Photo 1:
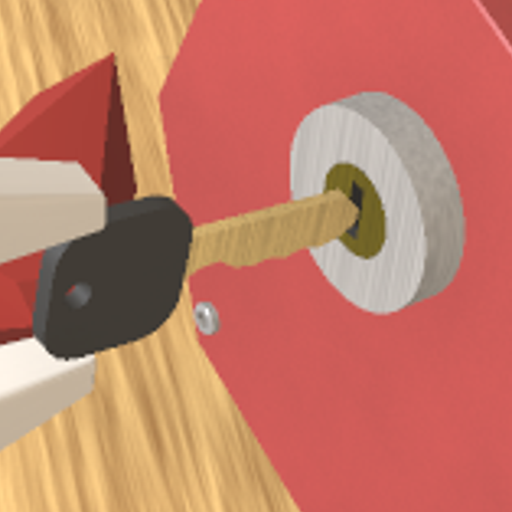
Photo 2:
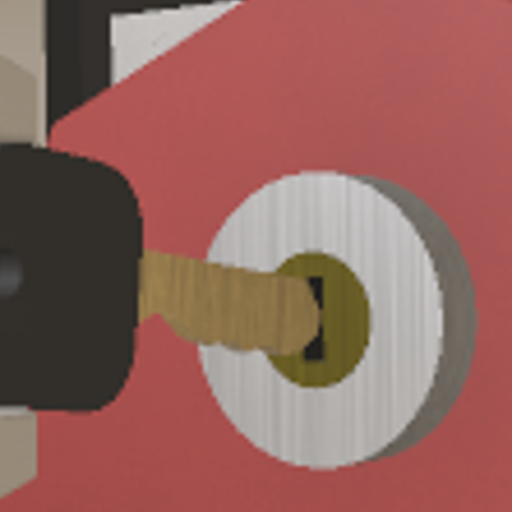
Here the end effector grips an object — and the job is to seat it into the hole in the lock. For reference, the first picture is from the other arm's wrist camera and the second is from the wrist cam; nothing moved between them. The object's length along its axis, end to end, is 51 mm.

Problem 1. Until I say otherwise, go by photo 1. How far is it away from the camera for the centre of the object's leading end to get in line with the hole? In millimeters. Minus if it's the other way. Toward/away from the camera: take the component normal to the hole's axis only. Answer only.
-0.1
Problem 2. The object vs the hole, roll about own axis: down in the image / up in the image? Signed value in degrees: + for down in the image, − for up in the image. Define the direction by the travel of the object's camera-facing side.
1
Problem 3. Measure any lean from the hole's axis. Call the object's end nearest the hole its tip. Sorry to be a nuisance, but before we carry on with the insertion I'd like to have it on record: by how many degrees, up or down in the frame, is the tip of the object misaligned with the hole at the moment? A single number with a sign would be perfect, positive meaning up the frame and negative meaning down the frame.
-4°
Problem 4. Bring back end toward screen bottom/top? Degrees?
Toward screen bottom, 4°
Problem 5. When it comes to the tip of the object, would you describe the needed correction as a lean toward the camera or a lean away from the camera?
Toward
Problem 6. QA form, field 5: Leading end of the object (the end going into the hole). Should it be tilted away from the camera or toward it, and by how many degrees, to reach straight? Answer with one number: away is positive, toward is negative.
-5°
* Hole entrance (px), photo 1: (354, 210)
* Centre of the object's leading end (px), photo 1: (352, 212)
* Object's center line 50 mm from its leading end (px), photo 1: (46, 296)
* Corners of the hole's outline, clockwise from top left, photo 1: (352, 180), (364, 190), (356, 240), (345, 230)
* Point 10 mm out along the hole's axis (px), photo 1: (296, 232)
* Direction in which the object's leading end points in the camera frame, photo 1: [0.81, -0.24, 0.54]
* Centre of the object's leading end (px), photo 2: (311, 321)
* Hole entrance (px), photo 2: (313, 320)
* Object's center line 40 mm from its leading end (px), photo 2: (44, 280)
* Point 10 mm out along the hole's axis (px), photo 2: (255, 322)
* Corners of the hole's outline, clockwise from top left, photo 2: (301, 277), (323, 277), (324, 362), (303, 362)
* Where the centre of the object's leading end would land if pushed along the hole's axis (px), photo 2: (313, 321)
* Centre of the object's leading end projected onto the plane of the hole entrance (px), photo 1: (354, 211)
